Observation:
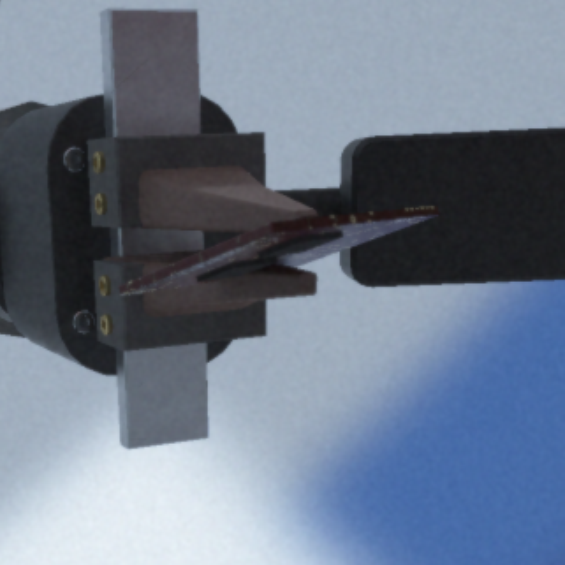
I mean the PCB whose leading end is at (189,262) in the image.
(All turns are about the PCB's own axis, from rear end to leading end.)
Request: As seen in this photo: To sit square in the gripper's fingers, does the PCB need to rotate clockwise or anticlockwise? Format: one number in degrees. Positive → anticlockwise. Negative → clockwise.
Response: -18
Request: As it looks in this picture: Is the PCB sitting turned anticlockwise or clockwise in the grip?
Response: anticlockwise
